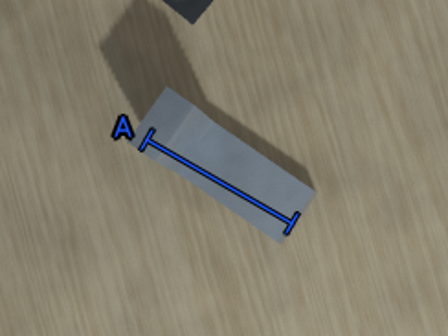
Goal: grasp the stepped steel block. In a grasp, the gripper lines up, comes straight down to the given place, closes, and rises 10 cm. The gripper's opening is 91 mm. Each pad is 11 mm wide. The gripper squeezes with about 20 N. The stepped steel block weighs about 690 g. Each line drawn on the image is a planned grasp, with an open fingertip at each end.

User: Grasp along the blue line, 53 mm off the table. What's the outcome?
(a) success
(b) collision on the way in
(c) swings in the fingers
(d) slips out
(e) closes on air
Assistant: b
